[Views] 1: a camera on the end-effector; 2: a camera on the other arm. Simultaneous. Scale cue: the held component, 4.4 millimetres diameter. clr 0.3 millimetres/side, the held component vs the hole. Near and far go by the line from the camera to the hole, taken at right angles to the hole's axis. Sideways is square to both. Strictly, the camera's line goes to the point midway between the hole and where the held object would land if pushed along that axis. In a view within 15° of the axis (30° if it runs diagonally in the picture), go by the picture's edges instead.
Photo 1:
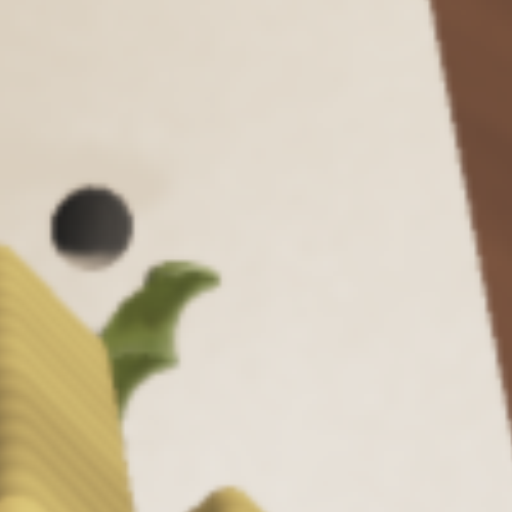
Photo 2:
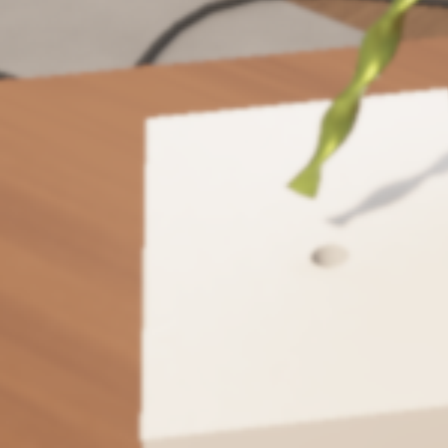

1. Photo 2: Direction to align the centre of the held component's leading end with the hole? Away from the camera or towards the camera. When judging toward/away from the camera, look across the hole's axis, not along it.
Towards
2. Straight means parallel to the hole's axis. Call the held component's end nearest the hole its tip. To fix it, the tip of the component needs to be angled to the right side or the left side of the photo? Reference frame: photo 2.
It needs to be angled to the right side.
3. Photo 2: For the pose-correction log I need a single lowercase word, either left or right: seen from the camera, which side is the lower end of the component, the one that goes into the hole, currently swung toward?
left
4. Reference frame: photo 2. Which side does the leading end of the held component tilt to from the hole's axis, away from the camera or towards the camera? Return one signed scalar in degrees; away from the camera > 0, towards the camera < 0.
-10
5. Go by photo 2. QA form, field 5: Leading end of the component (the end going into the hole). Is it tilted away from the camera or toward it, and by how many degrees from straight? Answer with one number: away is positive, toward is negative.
-10°
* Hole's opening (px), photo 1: [91, 228]
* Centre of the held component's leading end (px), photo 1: [183, 277]
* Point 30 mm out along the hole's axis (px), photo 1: [240, 319]
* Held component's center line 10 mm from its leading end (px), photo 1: [137, 351]
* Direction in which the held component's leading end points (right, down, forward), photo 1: [0.33, -0.24, 0.91]
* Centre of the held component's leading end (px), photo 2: [300, 192]
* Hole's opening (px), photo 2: [329, 255]
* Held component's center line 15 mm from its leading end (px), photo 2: [355, 89]
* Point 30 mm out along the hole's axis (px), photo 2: [310, 47]
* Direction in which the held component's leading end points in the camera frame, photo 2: [-0.46, 0.83, 0.31]
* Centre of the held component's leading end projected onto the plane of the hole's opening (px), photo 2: [305, 247]
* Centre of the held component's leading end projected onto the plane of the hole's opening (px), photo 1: [144, 254]
